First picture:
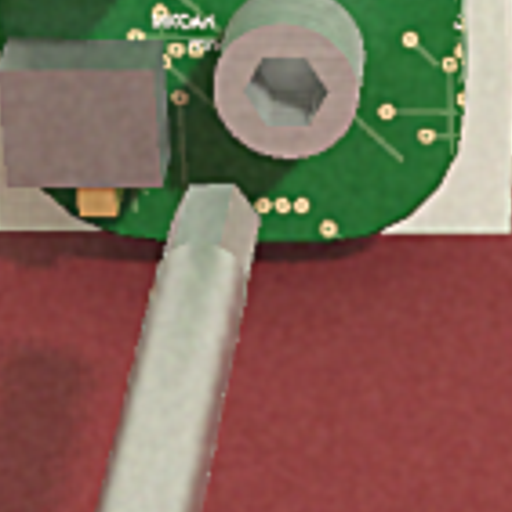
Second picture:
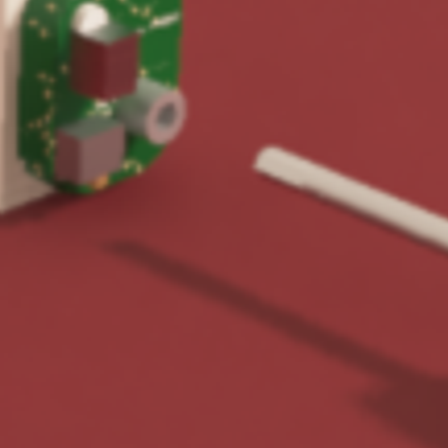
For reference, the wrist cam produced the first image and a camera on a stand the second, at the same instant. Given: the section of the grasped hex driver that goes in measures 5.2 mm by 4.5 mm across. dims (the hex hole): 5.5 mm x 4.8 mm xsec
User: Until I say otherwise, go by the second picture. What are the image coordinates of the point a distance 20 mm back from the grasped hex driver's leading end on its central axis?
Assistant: x=359, y=201
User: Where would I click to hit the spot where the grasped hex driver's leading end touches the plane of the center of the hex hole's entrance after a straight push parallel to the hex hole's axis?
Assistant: x=156, y=115
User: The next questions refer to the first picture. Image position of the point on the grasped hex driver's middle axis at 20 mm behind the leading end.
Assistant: x=184, y=356
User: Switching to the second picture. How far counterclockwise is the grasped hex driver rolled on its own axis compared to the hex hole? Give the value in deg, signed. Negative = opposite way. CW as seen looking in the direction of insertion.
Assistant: +4
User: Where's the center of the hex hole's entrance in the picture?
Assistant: x=166, y=117
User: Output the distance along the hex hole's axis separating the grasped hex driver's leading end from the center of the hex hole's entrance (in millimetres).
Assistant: 24.0 mm
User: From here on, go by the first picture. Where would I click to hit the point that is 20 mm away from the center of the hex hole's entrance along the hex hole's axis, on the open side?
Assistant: x=261, y=208
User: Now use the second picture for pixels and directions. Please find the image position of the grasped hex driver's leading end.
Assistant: x=264, y=161
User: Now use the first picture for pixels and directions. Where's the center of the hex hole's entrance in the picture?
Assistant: x=285, y=91
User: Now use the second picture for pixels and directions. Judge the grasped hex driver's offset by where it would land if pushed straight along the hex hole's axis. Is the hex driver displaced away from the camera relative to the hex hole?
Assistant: No
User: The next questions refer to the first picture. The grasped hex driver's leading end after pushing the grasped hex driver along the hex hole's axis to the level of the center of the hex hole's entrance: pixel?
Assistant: x=249, y=76
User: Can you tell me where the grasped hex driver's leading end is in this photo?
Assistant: x=216, y=217
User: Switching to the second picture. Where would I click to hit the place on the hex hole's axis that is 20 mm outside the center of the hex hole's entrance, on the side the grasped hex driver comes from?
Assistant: x=255, y=155
